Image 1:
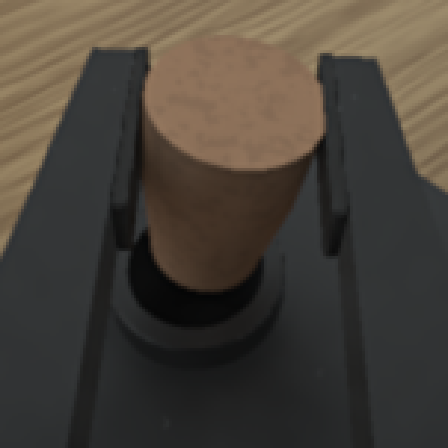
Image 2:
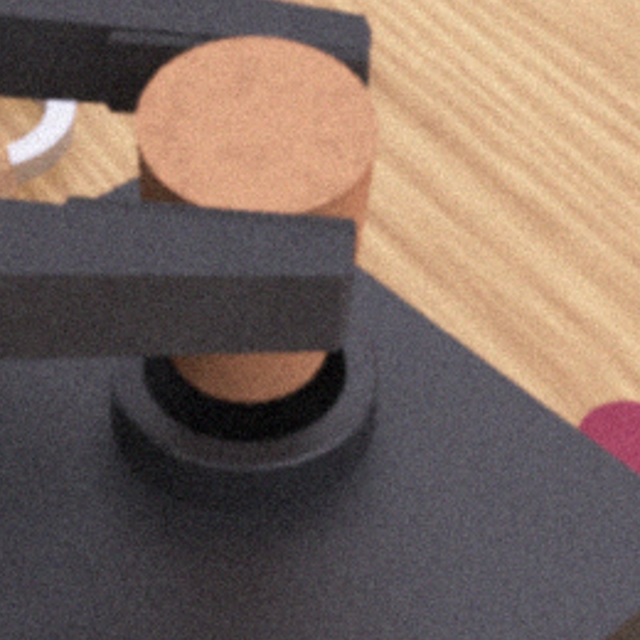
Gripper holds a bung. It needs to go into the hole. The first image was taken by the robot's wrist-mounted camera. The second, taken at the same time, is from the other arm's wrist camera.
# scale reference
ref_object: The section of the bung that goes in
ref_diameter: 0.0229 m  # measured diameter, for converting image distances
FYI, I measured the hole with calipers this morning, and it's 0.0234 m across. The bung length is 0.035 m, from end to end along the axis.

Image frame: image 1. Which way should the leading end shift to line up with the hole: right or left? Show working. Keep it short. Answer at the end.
Leading end at (206, 242), hole at (195, 265)
Gap along the axis ≈ 6.8 mm
Pushed straight in, it lands at (207, 264)
Its miss has a component of 12.1 px right
Scale that way ≈ 5.89 px/mm
Offset = 12.1 / 5.89 = 2.1 mm
Answer: Left
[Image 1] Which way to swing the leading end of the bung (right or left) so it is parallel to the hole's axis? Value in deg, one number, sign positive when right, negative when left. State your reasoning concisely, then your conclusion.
Leading end at (206, 242)
30 mm back along its center line: (232, 120)
If it were straight, that would be at (200, 120)
The difference has a component of 32.6 px right
At about 7.43 px/mm, that's 32.6 / 7.43 = 4.4 mm
Its top leans asin(4.4 / 30) = 8° that way, so its leading end points left
Answer: 8
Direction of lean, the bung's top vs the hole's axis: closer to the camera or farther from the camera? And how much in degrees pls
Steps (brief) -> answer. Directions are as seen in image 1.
Leading end at (206, 242)
30 mm back along its center line: (232, 120)
If it were straight, that would be at (200, 120)
The difference has a component of 0.2 px closer to the camera
At about 5.5 px/mm, that's 0.2 / 5.5 = 0.0 mm
Its top leans asin(0.0 / 30) = 0° that way
Answer: 0°
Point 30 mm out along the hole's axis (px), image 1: (187, 153)
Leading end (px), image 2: (247, 334)
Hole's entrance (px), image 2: (245, 365)
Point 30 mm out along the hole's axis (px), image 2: (253, 162)
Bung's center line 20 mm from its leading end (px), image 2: (253, 217)
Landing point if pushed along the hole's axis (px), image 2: (245, 378)
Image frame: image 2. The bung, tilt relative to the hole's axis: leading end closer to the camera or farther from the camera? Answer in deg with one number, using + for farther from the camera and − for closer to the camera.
8
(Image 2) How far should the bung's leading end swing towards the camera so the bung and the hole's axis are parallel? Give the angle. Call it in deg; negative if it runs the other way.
8
